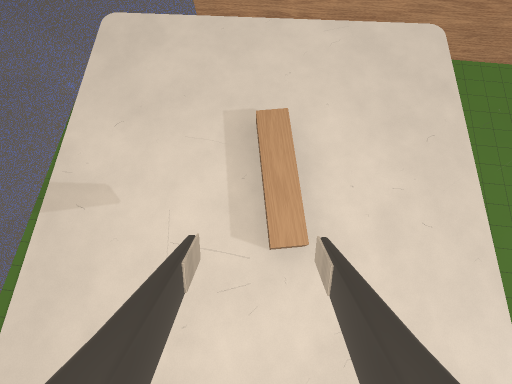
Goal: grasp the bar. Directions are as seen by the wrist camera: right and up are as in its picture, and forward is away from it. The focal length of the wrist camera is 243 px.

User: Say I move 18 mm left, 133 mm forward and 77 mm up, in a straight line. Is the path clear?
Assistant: No
